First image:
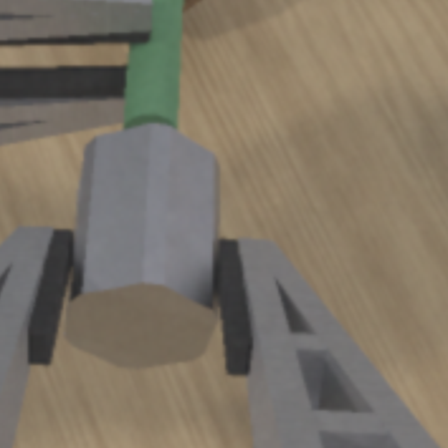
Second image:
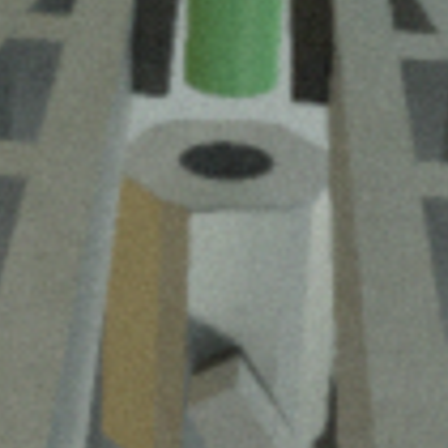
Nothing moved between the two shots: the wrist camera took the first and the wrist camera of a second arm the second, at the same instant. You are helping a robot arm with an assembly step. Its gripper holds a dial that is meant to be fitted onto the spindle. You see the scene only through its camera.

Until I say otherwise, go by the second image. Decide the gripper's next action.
It's lined up and straight, so guide it straight on.
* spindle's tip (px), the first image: (150,134)
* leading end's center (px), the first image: (148,173)
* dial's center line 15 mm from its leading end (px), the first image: (142,273)
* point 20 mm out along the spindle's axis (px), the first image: (143,263)
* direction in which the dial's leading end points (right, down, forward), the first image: [0.04, -0.87, 0.49]
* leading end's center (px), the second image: (226,160)
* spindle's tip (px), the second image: (230,80)
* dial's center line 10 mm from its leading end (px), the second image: (220,281)
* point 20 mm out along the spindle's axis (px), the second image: (218,322)
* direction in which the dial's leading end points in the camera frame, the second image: [0.06, -0.91, -0.41]
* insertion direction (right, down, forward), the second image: [0.06, -0.91, -0.41]
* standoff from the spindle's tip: 6.4 mm
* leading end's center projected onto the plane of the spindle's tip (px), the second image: (230,80)
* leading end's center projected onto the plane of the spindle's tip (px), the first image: (150,134)
